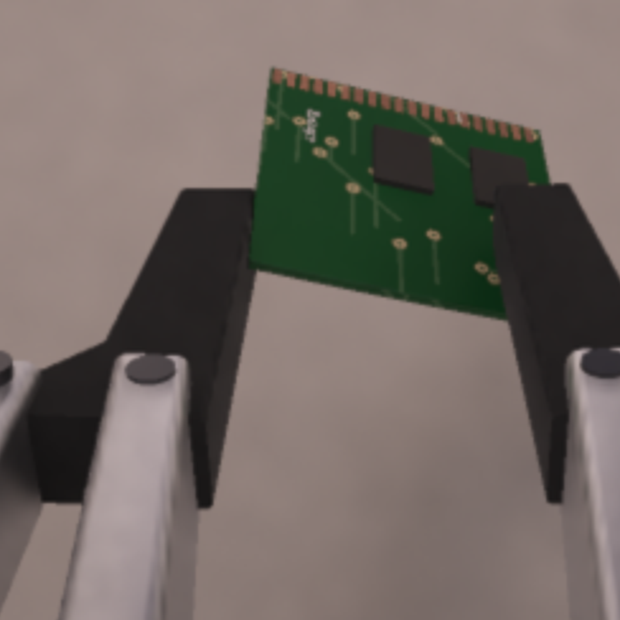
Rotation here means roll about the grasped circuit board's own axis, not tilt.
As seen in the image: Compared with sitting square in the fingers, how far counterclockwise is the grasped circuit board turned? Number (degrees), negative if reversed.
-17
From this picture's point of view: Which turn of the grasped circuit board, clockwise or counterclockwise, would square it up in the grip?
Counterclockwise
